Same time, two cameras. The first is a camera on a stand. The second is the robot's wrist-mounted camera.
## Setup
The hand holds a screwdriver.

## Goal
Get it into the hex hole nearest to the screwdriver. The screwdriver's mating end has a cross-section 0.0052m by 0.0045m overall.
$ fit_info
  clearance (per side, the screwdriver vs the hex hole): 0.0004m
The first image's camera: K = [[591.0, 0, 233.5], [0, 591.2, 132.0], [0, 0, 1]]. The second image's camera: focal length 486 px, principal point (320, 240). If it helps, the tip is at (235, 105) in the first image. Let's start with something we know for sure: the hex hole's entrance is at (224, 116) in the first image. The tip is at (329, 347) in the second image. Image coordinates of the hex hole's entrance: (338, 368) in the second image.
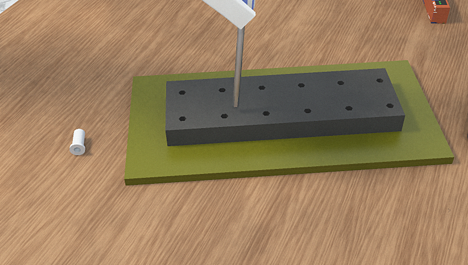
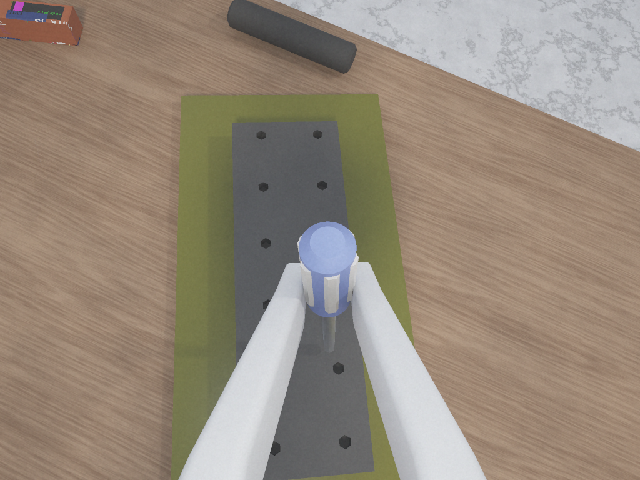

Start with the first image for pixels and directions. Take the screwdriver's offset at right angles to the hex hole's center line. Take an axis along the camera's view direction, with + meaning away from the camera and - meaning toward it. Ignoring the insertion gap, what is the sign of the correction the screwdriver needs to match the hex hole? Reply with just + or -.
-
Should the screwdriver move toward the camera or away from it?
toward
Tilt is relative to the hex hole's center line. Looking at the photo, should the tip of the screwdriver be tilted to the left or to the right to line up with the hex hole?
To the right.
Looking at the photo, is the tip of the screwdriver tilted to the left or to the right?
To the left.
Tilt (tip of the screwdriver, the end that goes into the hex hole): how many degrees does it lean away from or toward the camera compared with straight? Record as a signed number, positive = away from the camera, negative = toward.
-6°
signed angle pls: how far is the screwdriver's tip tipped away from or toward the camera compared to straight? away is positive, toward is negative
-6°
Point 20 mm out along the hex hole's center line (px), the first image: (223, 96)
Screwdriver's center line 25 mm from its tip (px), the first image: (237, 78)
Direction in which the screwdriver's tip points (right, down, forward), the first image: [-0.06, 0.80, 0.60]
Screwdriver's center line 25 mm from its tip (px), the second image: (329, 334)
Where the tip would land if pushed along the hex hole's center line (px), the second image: (327, 349)
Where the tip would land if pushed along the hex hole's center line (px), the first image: (235, 111)
